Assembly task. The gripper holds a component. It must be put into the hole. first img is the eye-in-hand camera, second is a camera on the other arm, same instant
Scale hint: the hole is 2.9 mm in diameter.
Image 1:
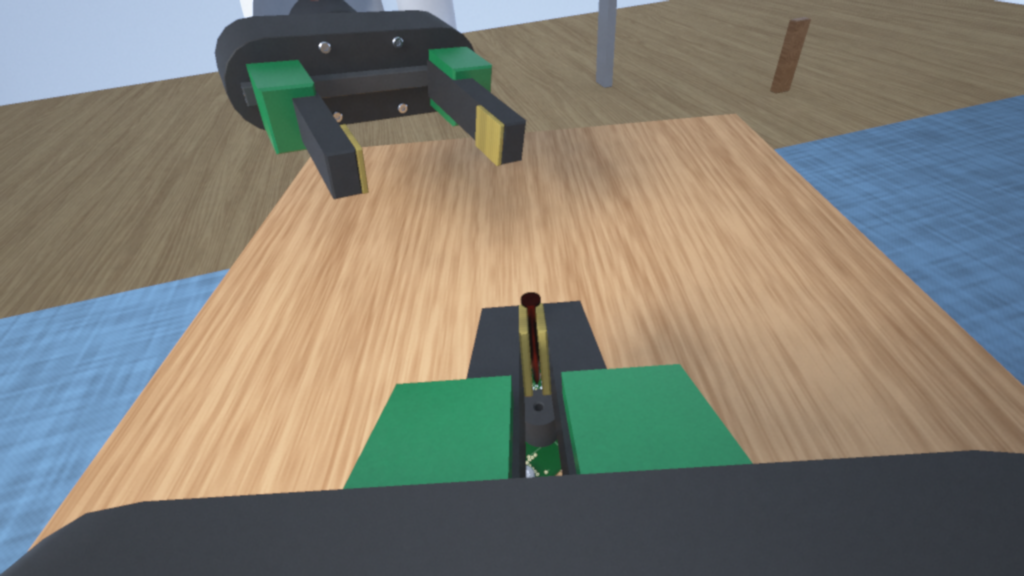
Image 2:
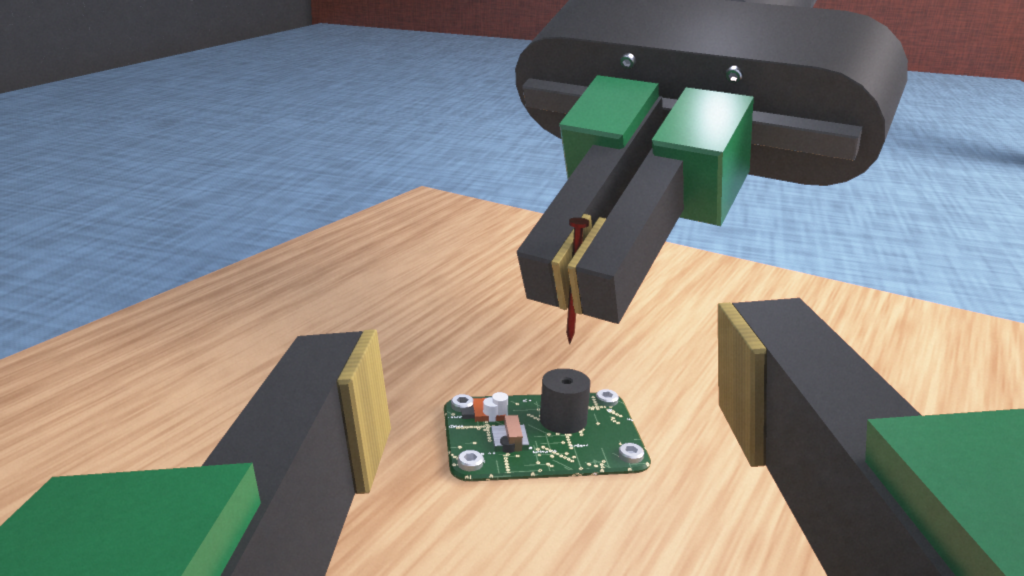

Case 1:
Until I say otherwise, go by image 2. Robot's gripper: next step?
It's lined up and straight, so push it straight in.
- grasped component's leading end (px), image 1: x=537, y=384
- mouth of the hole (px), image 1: x=538, y=406
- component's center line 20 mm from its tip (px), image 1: x=533, y=341
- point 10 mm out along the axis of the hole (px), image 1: x=537, y=387
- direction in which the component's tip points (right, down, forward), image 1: [0.08, 0.75, 0.66]
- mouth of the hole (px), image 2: x=566, y=380
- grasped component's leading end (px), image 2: x=569, y=344
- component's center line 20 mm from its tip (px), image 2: x=574, y=278
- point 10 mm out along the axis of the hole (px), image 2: x=568, y=349
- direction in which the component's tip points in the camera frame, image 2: [-0.04, 0.91, 0.42]
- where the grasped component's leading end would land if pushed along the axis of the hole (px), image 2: x=566, y=380
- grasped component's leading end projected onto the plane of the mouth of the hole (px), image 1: x=538, y=406
